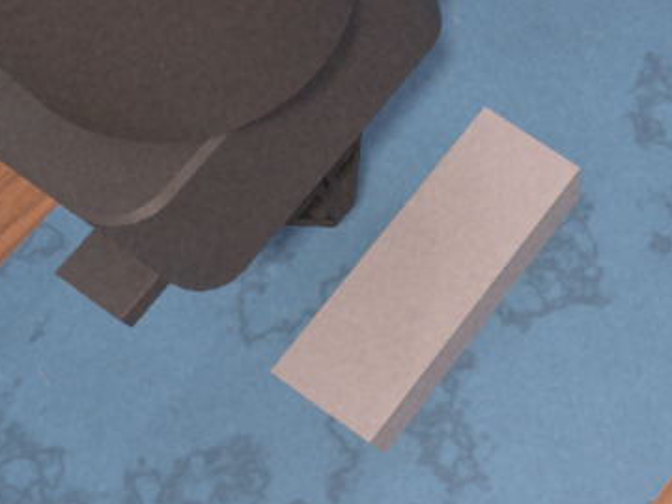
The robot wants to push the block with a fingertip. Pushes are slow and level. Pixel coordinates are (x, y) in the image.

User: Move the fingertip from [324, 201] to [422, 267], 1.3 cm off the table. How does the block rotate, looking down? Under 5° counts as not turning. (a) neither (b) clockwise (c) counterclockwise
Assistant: a
